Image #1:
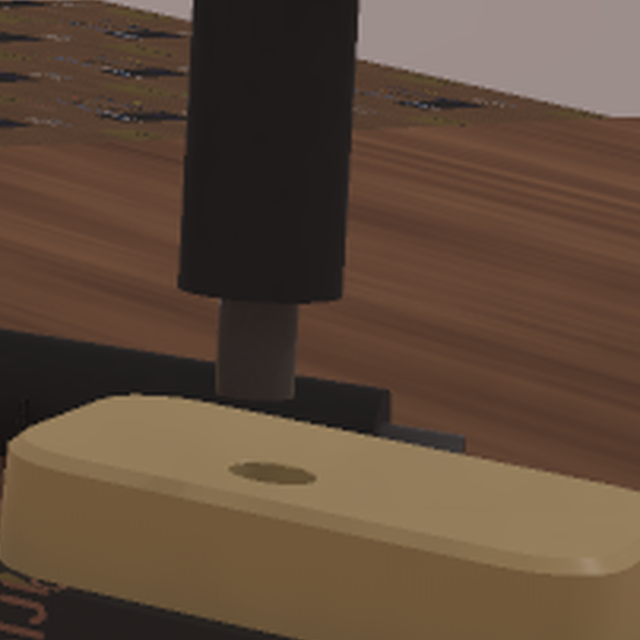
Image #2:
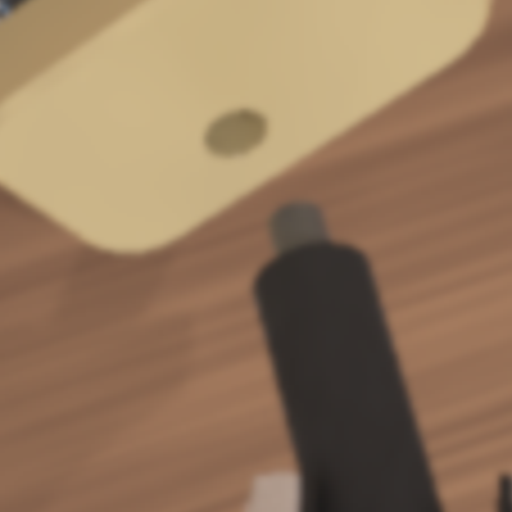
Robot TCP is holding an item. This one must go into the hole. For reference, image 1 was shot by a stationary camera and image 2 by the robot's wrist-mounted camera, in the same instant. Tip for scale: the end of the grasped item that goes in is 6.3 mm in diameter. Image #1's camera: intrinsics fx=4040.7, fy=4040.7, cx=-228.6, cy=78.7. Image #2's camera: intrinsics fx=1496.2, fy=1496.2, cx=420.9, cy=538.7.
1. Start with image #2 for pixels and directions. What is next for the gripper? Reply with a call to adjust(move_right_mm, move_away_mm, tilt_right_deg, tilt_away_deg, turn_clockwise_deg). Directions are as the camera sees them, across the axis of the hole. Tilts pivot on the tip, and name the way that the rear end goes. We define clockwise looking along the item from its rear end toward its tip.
adjust(-2.7, -6.8, 5, 0, 0)
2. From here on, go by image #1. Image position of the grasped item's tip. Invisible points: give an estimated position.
[254, 394]
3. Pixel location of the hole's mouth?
[272, 472]
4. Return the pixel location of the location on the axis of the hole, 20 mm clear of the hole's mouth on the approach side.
[300, 232]
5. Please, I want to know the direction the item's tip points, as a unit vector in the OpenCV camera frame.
[-0.04, 1.00, 0.08]
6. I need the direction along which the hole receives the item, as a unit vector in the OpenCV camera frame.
[-0.09, 0.98, 0.15]
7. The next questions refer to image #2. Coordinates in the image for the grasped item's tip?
[295, 218]
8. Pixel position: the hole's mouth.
[236, 135]
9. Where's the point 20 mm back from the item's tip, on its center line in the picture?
[337, 371]
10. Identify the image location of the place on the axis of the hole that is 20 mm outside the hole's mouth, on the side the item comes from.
[292, 282]
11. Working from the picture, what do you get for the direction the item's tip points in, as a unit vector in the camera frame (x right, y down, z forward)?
[-0.25, -0.88, 0.41]
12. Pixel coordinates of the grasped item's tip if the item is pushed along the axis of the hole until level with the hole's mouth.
[274, 165]
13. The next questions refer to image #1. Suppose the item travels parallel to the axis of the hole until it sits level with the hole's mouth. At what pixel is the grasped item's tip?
[243, 489]
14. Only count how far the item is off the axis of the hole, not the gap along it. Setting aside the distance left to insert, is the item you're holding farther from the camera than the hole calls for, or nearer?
Nearer
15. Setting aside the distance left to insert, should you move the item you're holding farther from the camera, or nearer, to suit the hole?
Farther
